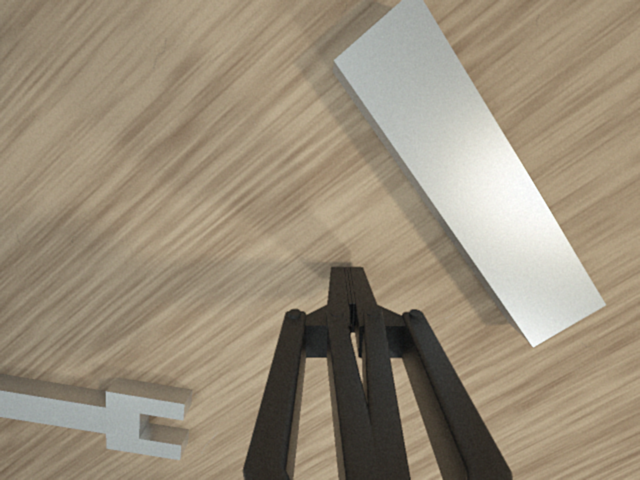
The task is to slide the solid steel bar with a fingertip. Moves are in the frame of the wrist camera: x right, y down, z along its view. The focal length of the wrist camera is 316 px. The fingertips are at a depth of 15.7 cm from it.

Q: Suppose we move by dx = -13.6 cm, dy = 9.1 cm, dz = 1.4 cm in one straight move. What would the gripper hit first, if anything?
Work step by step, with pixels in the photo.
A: Path of the gripper's tip: (346, 279) to (91, 444)
Height above the table: 0.6 cm to 2.1 cm
Nothing is in the way.
Answer: Nothing
